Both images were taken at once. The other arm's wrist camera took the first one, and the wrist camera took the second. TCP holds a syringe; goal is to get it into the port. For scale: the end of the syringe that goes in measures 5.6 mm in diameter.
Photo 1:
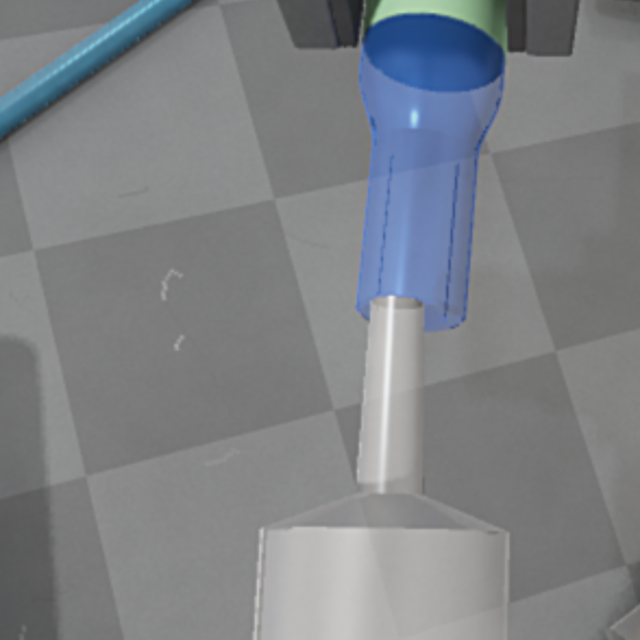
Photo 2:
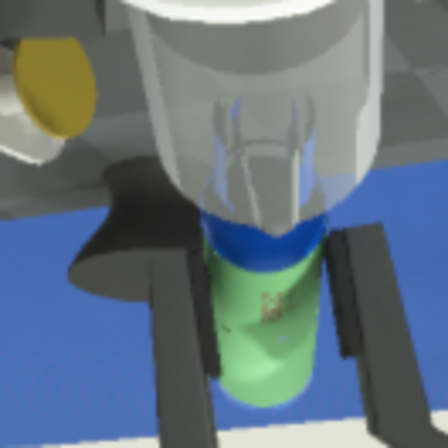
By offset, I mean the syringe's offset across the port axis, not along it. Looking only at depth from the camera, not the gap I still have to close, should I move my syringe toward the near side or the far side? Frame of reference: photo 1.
Toward the far side.

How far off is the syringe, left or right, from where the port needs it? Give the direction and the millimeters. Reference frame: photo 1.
1.3 mm left

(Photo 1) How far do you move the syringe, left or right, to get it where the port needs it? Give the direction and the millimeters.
1.3 mm right

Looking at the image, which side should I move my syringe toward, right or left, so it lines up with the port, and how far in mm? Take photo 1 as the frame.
Right, 1.3 mm

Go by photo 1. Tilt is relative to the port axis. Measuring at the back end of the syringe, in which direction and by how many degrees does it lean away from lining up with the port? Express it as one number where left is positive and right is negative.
-3°

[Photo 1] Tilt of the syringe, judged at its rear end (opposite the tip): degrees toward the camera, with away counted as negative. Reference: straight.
-4°

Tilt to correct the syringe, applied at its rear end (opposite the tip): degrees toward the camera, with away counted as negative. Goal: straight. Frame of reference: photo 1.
4°
